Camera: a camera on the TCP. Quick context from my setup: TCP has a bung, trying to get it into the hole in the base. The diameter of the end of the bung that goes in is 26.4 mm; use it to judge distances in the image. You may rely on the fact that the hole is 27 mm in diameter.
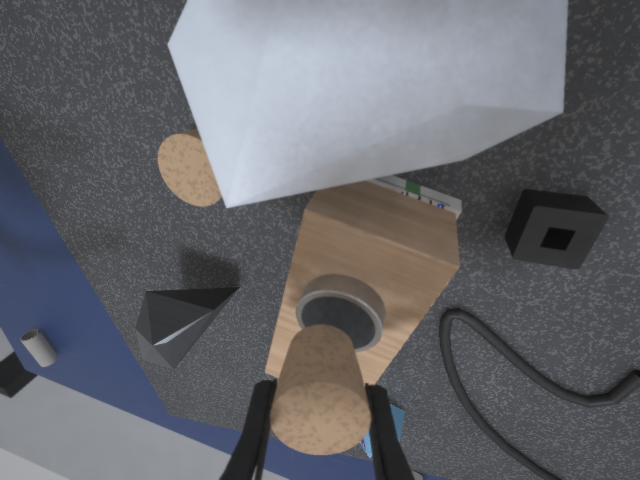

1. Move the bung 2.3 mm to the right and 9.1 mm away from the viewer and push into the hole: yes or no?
No. That move goes the wrong way. Swing the bung's back end 12 degrees to the left and 17 degrees away from the viewer, pivoting on its leading end. Move the bung 2.3 mm to the right and 9.1 mm toward the viewer. Then push it straight in.
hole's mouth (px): (337, 324)
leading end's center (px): (321, 351)
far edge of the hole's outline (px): (329, 345)
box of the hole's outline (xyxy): [301, 296, 375, 349]
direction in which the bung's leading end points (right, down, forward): [0.01, -0.38, 0.93]
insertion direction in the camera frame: [0.28, -0.57, 0.77]
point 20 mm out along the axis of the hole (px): (321, 374)
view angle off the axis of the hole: 51 degrees
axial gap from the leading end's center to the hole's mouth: 6.5 mm
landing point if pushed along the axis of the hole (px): (326, 336)
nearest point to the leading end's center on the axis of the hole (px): (332, 339)
